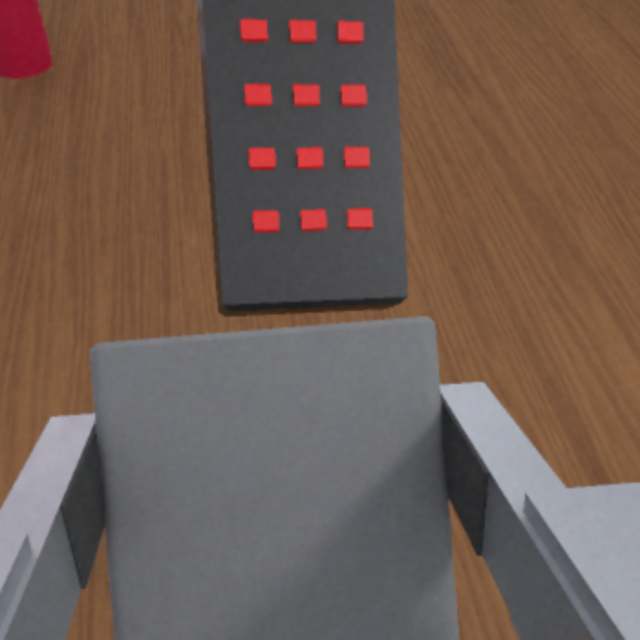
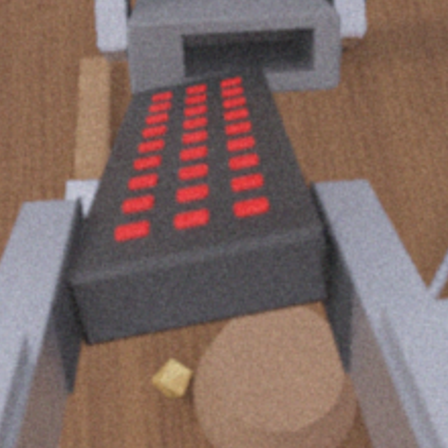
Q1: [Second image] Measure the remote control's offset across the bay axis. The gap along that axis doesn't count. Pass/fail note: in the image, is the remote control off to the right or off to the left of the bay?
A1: Off to the left
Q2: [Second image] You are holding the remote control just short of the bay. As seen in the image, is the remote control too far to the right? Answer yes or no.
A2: No
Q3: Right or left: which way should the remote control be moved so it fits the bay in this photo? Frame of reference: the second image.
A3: right
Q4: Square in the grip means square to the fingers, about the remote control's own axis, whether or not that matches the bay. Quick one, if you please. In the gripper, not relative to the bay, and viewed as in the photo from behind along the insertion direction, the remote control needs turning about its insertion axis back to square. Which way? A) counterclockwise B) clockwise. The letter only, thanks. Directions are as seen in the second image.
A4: B
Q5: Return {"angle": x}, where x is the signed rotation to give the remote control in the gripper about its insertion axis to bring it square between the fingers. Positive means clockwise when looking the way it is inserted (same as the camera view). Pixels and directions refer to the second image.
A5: {"angle": 9}
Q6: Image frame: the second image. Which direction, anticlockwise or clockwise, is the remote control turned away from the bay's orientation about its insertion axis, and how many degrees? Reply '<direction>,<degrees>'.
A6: anticlockwise,9
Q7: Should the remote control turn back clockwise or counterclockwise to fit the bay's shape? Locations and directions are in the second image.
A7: clockwise
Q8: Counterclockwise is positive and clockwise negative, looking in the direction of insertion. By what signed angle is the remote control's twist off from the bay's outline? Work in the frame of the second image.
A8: +9°
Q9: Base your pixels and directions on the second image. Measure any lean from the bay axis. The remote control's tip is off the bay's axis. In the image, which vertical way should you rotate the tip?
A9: Up
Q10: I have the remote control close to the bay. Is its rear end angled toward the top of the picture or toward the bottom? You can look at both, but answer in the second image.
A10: Top
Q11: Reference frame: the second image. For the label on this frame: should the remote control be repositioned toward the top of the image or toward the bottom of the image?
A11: Top
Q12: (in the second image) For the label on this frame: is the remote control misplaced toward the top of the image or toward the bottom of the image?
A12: Bottom
